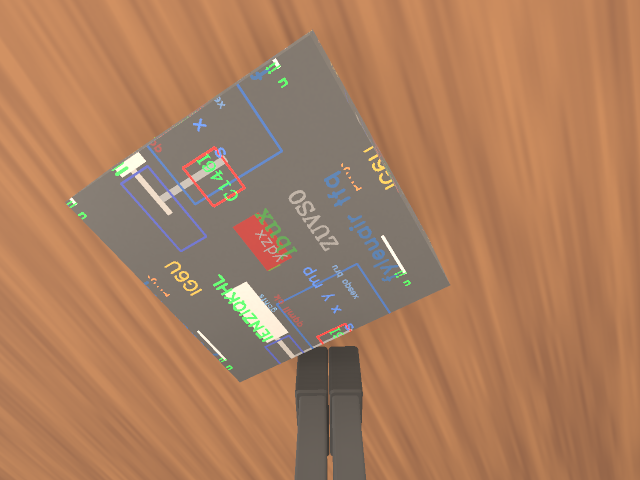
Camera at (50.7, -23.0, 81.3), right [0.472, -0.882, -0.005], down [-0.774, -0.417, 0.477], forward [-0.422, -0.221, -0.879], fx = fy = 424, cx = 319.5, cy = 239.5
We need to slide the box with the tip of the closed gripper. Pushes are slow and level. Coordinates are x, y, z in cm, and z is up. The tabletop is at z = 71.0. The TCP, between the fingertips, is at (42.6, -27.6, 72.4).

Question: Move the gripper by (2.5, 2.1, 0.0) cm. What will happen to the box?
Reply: It slides along with almost no turn.
